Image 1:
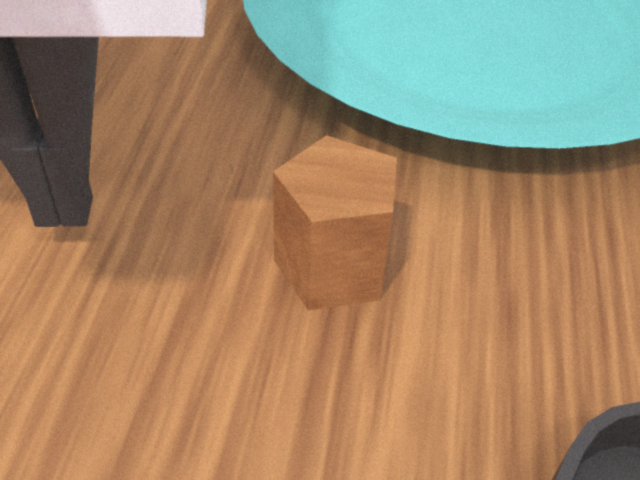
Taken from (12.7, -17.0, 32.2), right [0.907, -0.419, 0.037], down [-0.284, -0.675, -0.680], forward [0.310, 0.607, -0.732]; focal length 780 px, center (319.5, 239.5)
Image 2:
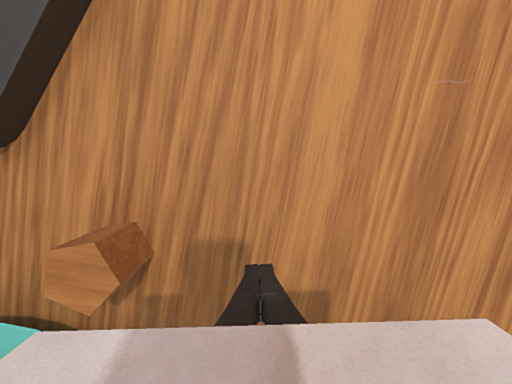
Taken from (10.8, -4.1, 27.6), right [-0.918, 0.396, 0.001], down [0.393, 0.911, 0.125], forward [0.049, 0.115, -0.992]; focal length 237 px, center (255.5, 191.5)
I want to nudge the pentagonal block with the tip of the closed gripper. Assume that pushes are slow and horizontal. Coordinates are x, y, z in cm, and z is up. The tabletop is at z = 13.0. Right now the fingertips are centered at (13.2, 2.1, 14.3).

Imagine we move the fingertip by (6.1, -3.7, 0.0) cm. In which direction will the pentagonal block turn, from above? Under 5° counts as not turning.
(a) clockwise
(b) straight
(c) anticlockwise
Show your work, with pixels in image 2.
The push goes from (259, 275) to (137, 260).
In image 2, it goes mostly left.
The center of mass is at (104, 261). Projected to the push's height, it's at (111, 256).
The push's line passes through the center of mass.
Pushing left, through the center of mass, slides it with almost no turn.
Answer: b

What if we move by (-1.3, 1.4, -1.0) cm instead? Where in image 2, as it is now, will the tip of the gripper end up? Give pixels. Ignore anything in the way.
(286, 279)

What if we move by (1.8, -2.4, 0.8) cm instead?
(211, 256)
